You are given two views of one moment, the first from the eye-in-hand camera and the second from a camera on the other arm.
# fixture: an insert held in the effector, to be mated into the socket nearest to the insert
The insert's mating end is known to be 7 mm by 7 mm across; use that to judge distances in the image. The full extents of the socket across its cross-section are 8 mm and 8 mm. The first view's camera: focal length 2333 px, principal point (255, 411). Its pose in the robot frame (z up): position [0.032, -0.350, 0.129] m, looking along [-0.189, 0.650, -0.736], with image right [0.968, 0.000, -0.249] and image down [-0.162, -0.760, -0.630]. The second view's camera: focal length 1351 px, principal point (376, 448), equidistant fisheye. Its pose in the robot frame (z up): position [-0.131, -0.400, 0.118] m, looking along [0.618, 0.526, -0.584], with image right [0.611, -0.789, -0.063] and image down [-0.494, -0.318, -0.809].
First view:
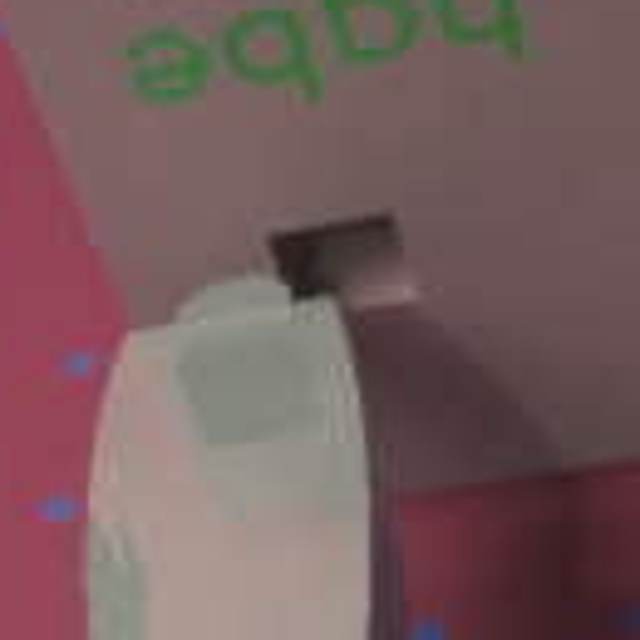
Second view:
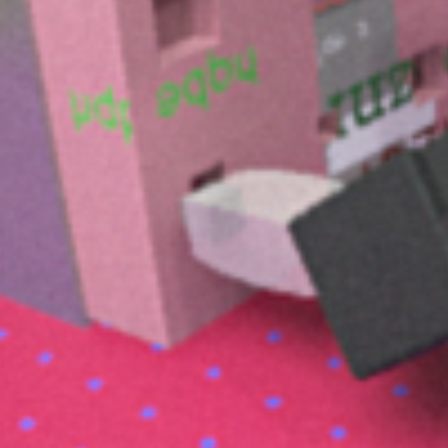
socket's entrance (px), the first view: (343, 267)
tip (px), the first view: (246, 297)
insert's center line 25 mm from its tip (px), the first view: (252, 612)
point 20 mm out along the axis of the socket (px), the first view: (351, 518)
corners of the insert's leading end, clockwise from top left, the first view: (211, 283), (267, 273), (279, 312), (225, 322)
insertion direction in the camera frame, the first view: [0.00, -0.76, 0.65]
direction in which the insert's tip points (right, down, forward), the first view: [-0.02, -0.74, 0.68]
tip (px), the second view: (188, 206)
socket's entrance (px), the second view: (209, 191)
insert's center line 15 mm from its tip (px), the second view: (257, 222)
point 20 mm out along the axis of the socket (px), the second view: (300, 217)
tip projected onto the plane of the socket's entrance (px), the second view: (183, 204)
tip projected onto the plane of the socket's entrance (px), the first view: (246, 282)

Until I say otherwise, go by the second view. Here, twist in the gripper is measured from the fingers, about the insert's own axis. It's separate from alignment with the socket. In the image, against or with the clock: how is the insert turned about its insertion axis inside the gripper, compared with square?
against the clock

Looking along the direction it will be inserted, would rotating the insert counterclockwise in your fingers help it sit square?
No

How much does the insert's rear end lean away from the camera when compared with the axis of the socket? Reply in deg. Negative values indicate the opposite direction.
0

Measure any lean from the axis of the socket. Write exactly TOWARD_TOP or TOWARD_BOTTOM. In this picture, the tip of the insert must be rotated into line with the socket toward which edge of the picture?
TOWARD_TOP

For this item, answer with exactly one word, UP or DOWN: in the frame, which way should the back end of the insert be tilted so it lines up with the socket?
DOWN

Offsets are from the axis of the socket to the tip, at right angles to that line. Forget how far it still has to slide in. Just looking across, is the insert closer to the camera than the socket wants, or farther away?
closer

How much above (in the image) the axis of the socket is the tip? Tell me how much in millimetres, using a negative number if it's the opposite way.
-3

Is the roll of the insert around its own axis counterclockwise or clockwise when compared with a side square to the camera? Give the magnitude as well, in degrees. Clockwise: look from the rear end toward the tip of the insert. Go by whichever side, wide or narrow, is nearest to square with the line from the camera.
Can't tell exactly from this view: somewhere between 18° counterclockwise and 56° counterclockwise. I'd look again from closer, or from another side.

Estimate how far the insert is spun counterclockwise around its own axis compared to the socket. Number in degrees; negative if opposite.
-1

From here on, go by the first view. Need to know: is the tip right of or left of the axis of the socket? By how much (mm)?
left, 6 mm

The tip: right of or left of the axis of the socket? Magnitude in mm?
left, 6 mm
